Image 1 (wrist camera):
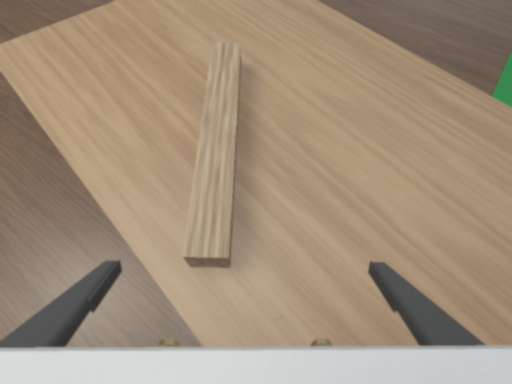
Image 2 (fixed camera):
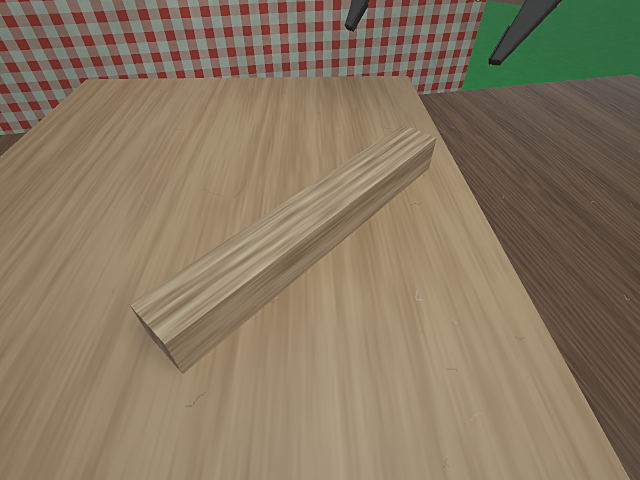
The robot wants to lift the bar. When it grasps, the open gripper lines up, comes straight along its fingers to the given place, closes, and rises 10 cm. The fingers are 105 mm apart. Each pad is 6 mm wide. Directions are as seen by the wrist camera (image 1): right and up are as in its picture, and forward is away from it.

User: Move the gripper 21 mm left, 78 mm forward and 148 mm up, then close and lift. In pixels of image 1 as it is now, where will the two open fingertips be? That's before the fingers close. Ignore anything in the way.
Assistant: [146, 25] and [294, 29]

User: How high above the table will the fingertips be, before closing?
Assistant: 77 mm

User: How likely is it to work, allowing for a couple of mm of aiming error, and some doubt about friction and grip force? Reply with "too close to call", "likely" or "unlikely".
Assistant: unlikely

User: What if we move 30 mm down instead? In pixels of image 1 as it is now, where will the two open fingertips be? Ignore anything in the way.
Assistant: [121, 336] and [368, 336]

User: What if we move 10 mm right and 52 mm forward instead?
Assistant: [179, 242] and [349, 243]

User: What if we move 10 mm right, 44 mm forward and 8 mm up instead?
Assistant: [176, 231] and [355, 232]

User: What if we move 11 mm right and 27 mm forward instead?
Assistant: [167, 251] and [367, 252]

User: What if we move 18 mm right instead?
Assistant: [164, 265] and [410, 266]

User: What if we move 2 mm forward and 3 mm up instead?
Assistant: [123, 257] and [366, 258]

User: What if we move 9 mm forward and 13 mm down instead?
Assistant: [131, 289] and [360, 289]
